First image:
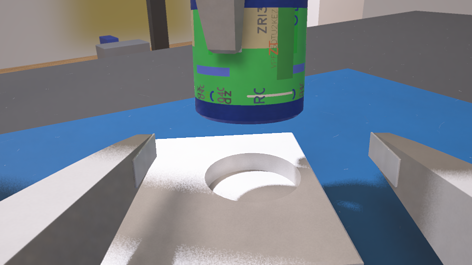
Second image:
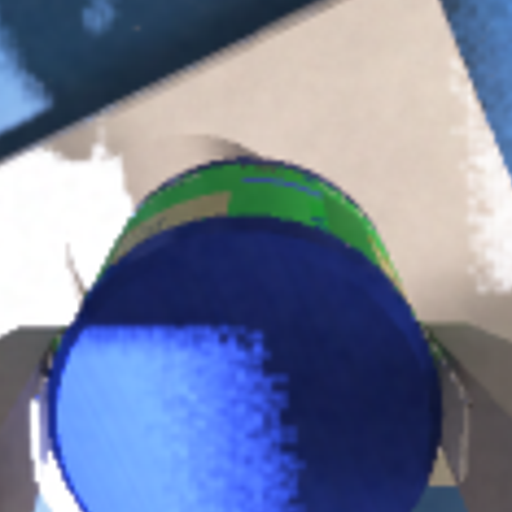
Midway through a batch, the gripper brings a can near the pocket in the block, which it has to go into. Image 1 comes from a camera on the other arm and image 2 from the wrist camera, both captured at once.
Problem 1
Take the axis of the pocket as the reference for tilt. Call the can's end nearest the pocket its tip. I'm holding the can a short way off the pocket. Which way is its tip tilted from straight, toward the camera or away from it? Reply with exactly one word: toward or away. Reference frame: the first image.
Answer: toward
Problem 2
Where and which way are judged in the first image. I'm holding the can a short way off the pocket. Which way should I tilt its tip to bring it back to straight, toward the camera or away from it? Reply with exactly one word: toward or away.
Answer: away
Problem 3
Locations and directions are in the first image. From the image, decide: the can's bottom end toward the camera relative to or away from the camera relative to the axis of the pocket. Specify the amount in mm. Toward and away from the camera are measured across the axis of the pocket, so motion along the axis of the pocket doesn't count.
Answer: 9.1 mm toward
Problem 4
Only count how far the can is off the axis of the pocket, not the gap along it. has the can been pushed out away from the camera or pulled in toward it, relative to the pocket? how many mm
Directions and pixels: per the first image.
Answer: pulled in toward the camera, 9.1 mm
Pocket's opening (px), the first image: (252, 174)
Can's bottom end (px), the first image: (249, 111)
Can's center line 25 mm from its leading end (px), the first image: (249, 63)
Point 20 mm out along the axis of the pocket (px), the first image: (252, 144)
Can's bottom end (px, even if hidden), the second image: (246, 297)
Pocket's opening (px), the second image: (187, 255)
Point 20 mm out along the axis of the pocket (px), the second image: (192, 275)
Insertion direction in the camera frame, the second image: [-0.03, -0.28, 0.96]
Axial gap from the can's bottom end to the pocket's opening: 44.4 mm
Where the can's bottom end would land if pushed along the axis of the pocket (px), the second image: (226, 250)
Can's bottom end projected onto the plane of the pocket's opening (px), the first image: (249, 182)
